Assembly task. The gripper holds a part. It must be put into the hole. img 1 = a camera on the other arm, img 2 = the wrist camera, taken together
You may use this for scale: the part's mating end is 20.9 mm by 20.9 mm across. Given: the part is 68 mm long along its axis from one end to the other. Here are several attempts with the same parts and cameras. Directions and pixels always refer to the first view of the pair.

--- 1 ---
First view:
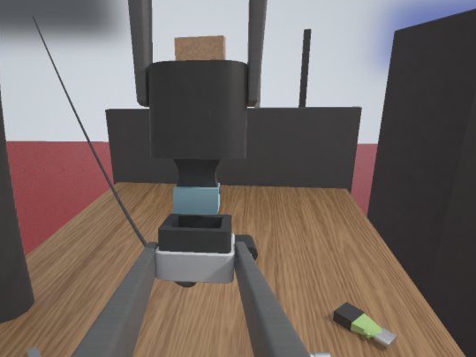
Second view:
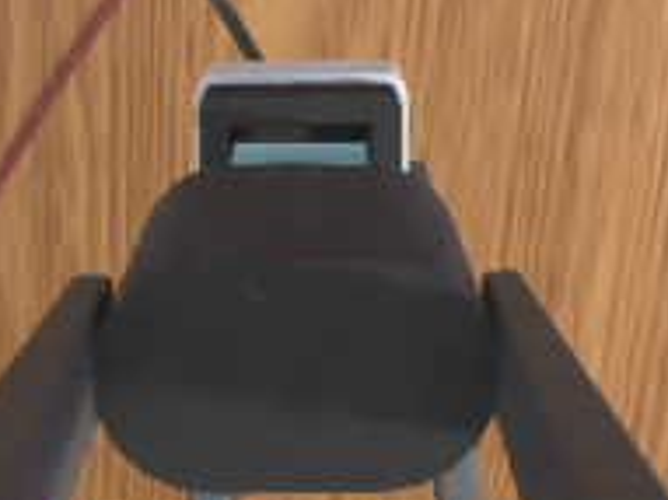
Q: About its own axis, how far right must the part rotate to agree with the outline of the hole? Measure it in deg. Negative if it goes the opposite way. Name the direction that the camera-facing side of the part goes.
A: 0
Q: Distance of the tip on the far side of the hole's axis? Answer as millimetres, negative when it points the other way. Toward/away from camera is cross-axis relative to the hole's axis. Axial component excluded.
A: 0.0
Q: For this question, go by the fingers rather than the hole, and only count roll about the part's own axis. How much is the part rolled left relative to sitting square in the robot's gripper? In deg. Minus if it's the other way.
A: 0
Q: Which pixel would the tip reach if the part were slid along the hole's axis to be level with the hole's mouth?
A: (197, 221)

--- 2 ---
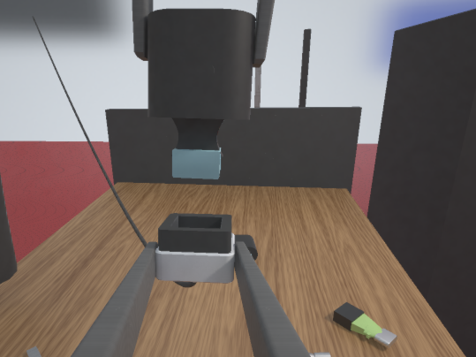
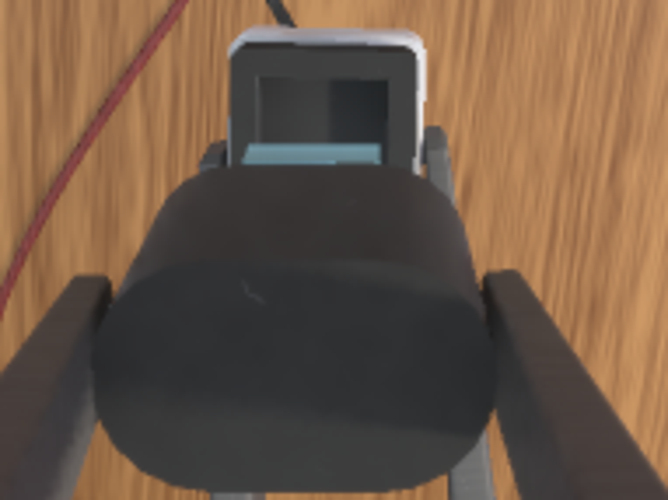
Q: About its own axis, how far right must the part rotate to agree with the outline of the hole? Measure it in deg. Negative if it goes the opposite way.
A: -1
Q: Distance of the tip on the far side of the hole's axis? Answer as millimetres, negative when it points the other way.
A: -5.6
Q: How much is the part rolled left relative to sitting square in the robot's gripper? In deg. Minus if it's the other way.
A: 0
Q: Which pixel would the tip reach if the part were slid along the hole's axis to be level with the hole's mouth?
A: (197, 224)

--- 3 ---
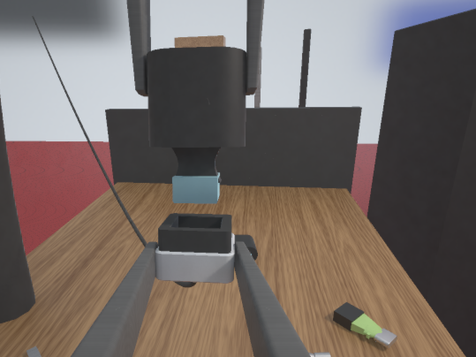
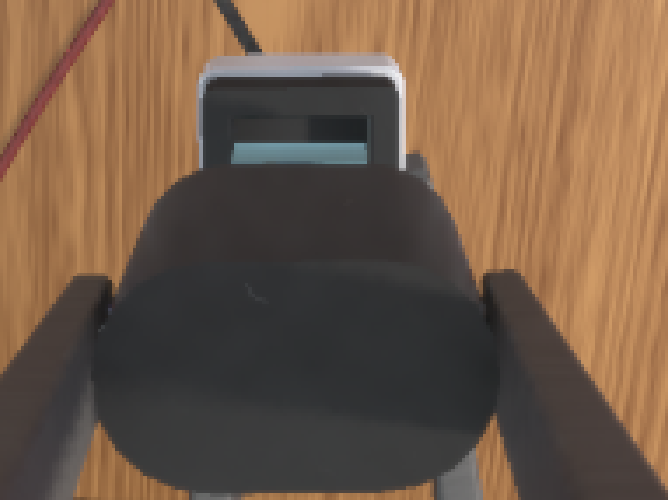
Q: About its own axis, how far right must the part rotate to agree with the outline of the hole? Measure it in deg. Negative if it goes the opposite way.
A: 0
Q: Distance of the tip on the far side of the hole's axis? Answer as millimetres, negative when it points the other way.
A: -0.1
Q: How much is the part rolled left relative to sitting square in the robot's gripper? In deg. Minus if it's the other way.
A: 0
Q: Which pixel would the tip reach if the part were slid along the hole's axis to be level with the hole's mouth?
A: (197, 221)

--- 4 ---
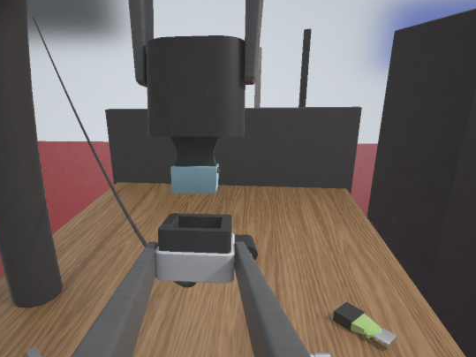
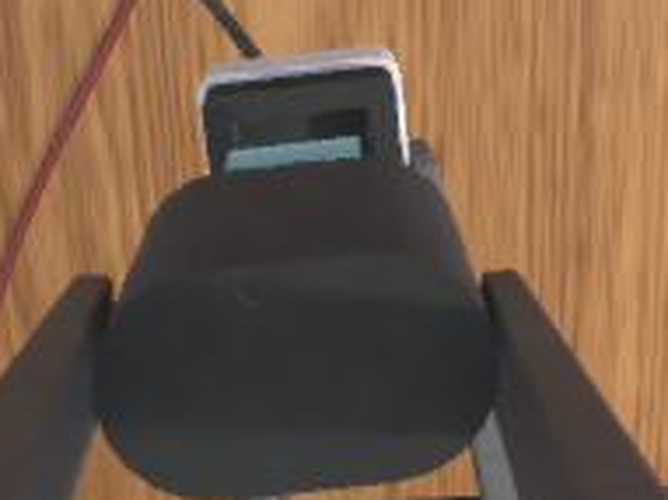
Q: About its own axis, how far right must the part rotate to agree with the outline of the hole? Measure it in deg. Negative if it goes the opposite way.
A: 0
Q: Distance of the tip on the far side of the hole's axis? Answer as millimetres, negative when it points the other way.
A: 0.7
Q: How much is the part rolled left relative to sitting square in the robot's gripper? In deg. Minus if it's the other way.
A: -6
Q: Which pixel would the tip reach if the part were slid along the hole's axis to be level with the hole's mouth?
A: (196, 221)

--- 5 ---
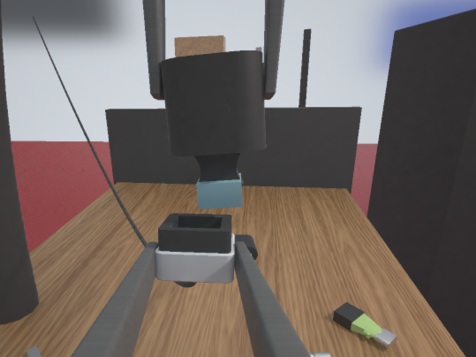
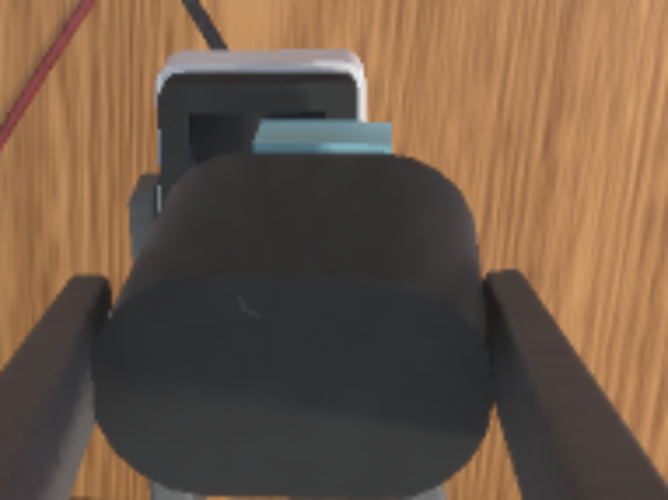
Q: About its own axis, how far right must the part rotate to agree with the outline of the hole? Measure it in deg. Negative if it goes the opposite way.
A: 0
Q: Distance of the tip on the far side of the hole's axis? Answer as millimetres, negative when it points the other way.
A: 1.8
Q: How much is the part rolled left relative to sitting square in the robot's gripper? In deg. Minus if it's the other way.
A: 0
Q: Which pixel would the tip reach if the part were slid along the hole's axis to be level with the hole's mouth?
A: (221, 220)
